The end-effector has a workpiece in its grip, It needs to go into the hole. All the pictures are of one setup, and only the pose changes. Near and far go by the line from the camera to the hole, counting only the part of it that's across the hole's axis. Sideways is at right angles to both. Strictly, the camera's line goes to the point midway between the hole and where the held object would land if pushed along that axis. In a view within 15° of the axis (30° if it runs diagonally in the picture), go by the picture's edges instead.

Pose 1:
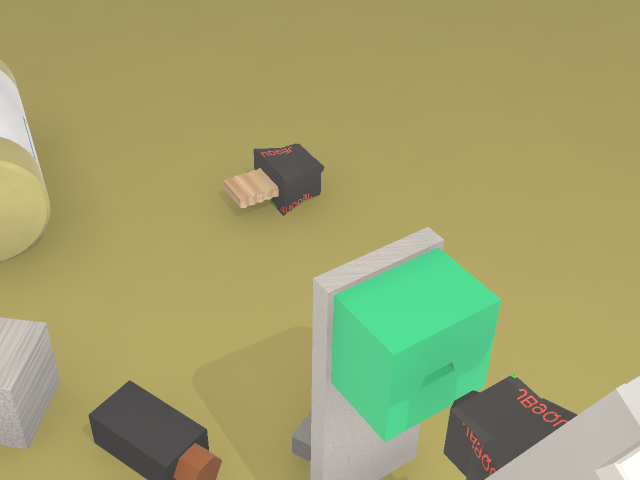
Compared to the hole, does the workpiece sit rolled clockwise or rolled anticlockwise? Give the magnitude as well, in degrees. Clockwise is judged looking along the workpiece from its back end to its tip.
0.0°
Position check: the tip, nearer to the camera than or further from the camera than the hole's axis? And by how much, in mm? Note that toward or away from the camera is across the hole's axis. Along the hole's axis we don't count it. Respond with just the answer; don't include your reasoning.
0.0 mm

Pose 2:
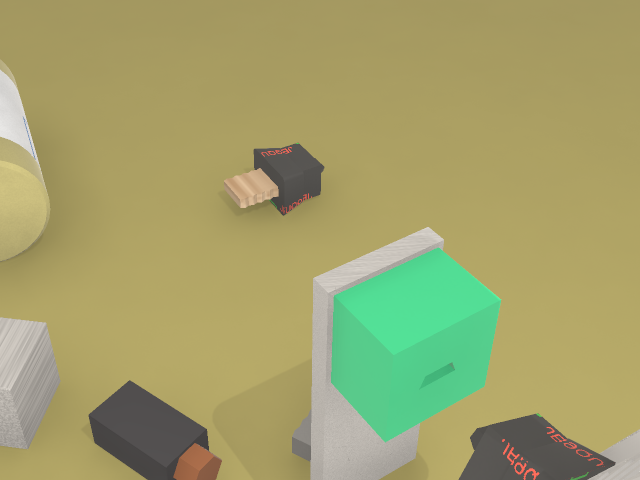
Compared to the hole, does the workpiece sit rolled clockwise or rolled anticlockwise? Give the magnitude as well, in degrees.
Clockwise, 25.8°
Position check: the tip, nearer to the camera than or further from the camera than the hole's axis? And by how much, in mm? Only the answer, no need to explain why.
Nearer, 2.0 mm

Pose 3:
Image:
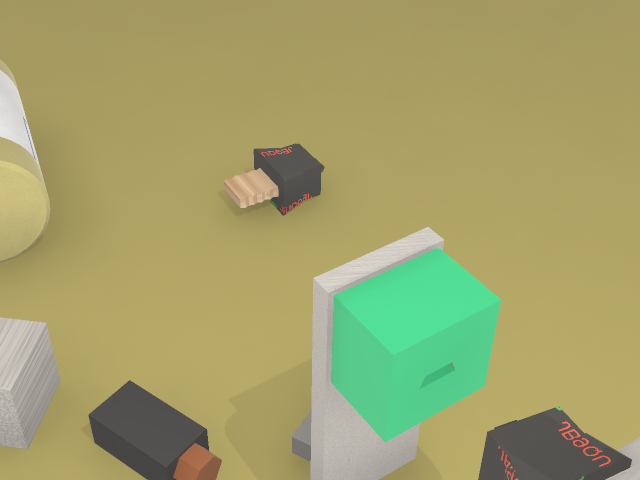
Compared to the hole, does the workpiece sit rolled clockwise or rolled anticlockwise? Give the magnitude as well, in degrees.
Clockwise, 3.3°
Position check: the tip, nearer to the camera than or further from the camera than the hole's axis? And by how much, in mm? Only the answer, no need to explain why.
Further, 1.9 mm

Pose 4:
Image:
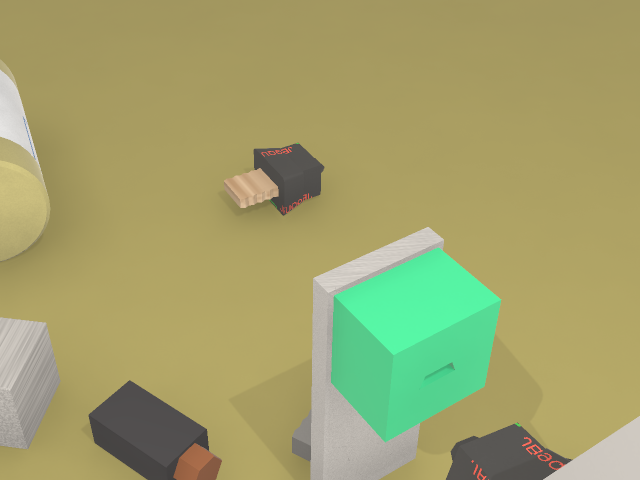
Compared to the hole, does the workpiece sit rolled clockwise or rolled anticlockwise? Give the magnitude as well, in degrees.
Clockwise, 13.8°

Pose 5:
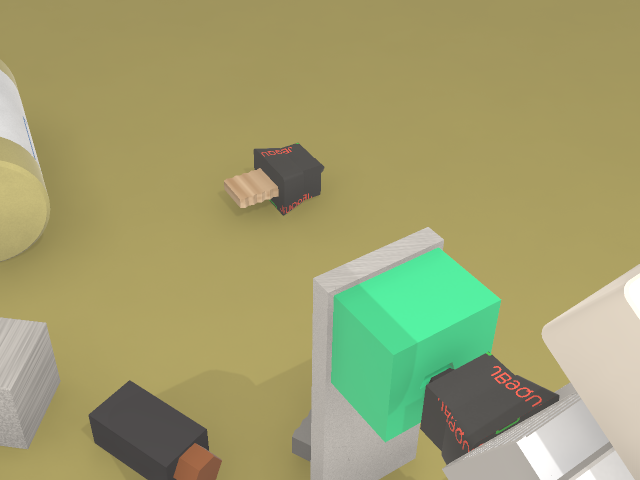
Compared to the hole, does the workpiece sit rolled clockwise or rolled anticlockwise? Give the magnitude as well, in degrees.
0.0°
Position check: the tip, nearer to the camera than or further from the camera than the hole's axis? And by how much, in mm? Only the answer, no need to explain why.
0.0 mm

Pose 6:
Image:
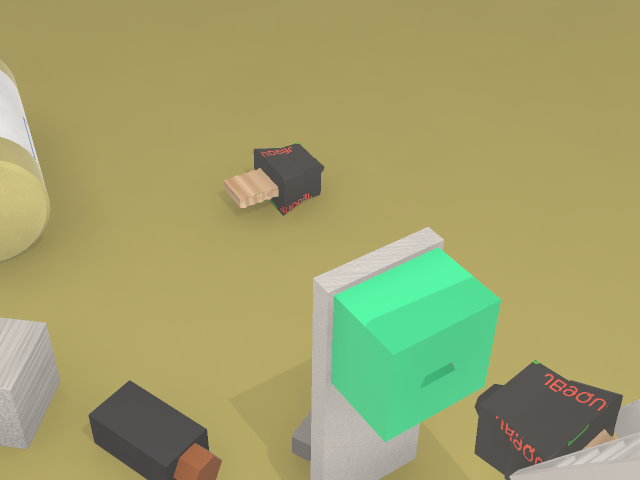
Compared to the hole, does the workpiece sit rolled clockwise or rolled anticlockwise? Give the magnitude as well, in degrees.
0.0°
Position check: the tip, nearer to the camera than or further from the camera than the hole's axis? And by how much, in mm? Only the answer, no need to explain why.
Nearer, 9.3 mm

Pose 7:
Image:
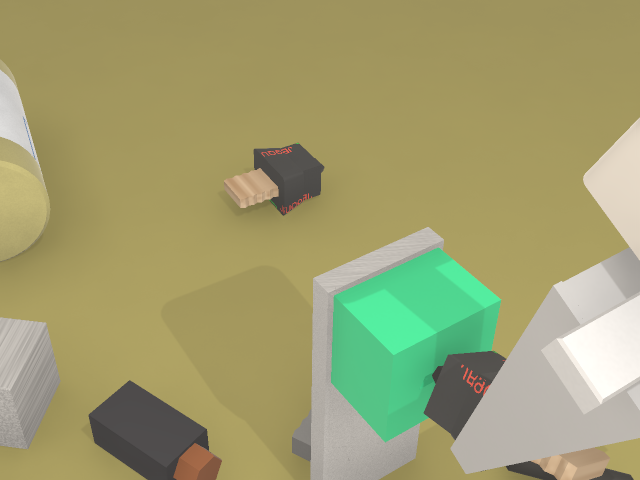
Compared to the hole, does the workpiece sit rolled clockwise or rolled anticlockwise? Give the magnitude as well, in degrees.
Clockwise, 29.0°

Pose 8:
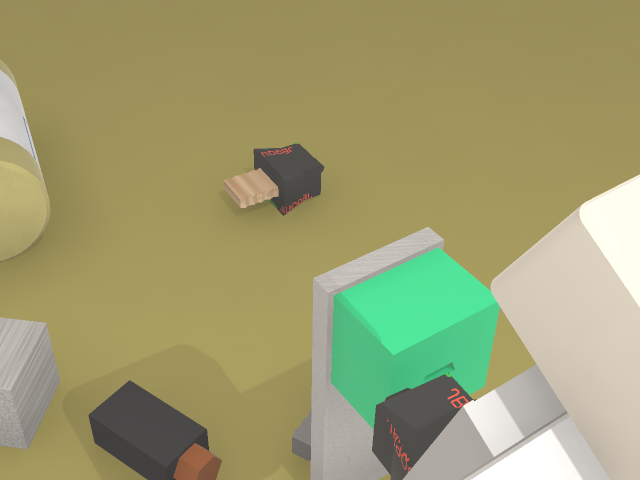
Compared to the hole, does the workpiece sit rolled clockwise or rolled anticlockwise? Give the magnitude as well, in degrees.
Clockwise, 0.5°
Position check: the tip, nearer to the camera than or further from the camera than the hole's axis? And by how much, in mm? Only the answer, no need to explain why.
Nearer, 17.9 mm
